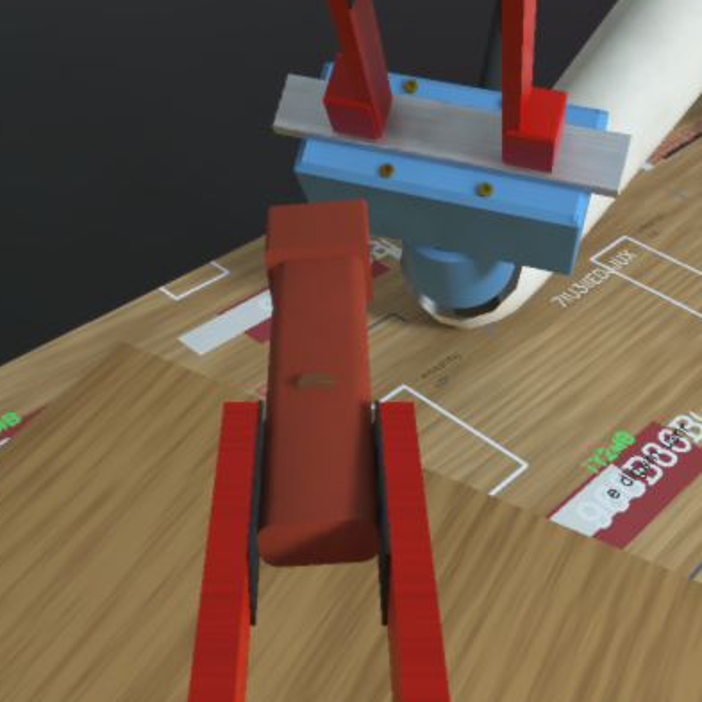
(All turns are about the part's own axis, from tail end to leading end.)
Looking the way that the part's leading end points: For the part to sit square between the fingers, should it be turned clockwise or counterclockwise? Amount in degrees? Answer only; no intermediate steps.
Clockwise, 5.5°
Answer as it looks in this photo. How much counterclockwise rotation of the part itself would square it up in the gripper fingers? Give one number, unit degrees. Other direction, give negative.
-5.5
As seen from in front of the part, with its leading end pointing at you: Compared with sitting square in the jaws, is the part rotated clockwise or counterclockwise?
Clockwise
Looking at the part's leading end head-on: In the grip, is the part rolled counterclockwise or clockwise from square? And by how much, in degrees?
Clockwise, 5.5°
